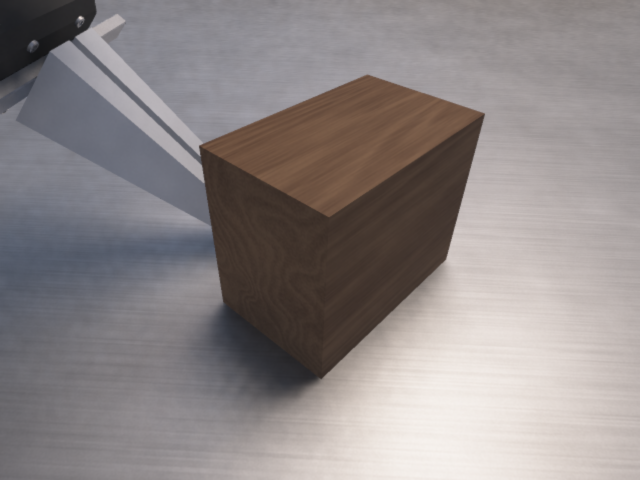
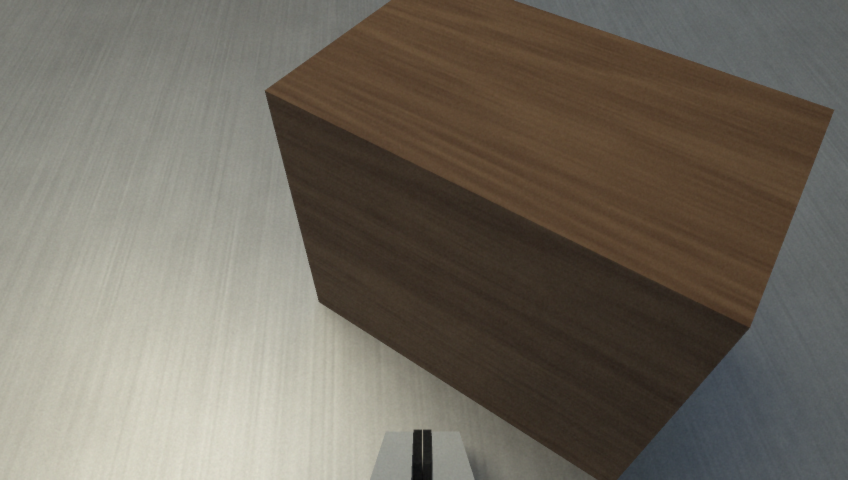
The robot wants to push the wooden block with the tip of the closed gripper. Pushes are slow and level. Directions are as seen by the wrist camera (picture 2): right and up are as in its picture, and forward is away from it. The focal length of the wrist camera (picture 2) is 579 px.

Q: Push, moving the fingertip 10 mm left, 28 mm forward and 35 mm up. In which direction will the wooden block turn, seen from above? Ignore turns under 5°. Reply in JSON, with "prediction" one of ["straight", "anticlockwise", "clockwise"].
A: {"prediction": "clockwise"}

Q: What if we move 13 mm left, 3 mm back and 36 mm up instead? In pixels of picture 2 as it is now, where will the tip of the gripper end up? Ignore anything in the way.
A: (367, 307)
